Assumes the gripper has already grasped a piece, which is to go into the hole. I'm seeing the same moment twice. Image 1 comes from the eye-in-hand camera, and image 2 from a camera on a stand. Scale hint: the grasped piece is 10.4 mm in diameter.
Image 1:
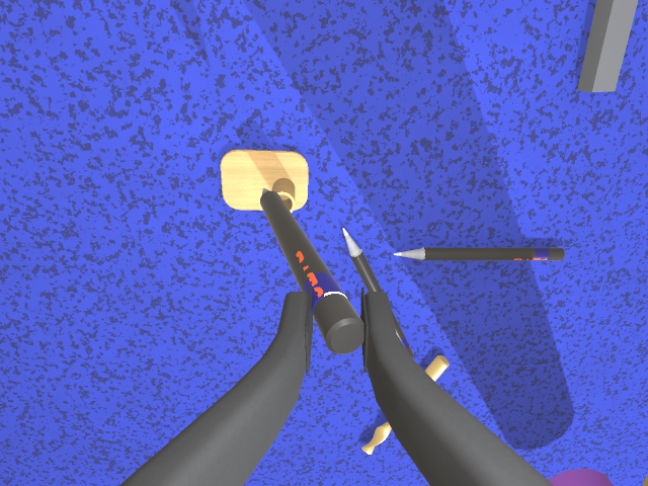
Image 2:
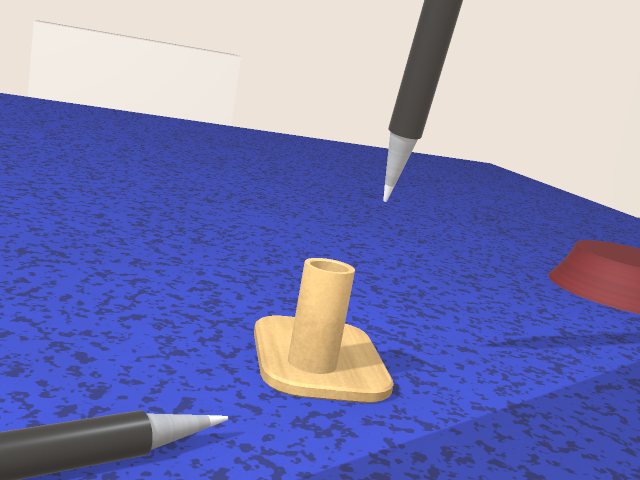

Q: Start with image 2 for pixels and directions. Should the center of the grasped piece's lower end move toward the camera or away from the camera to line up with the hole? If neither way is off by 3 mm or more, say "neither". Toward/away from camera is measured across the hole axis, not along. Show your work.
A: Image 2: leading end at (384, 201), hole at (329, 265)
Image 1: leading end at (263, 188), hole at (282, 204)
Let g be the gap along the axis, d the offset away from image 2's camera, and s the offset to the right in image 2
s ≈ 13.0 mm
In image 2 it looks 23.0 mm out along the axis: 0.97 g + 0.26 d - 0.01 s = 23.0
In image 1 it looks -10.8 mm across the axis (right is positive): -0.99 d + 0.14 s = -10.8
Solving: g = 20.4 mm, d = 12.7 mm
Answer: Toward
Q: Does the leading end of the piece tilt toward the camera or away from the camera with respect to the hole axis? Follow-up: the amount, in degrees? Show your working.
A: If it were straight, the piece would be seen about 80° from end-on
It's seen about 69° from end-on
Its rear end leans 80 - 69 = 11° toward the camera, so its leading end points away from the camera
Answer: Away, 11 degrees
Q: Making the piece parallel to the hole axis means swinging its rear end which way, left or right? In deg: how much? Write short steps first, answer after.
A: Leading end at (384, 201)
50 mm back along its center line: (430, 44)
If it were straight, that would be at (416, 38)
The difference has a component of 13.6 px right
At about 3.43 px/mm, that's 13.6 / 3.43 = 4.0 mm
Its rear end leans asin(4.0 / 50) = 5° that way, so its leading end points left
Answer: Left, 5 degrees
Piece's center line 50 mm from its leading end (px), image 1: (280, 219)
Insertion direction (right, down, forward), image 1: [-0.10, -0.42, 0.90]
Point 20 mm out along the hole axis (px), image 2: (341, 202)
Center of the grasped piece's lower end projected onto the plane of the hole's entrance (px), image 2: (372, 263)
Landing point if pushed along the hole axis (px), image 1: (266, 178)
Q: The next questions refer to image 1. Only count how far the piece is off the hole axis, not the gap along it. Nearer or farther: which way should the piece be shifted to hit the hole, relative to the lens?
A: Farther
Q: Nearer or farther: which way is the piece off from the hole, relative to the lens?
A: Nearer
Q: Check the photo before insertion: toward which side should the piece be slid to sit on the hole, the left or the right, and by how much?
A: The right, 11.8 mm
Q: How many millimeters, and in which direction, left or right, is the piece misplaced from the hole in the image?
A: 11.8 mm, left
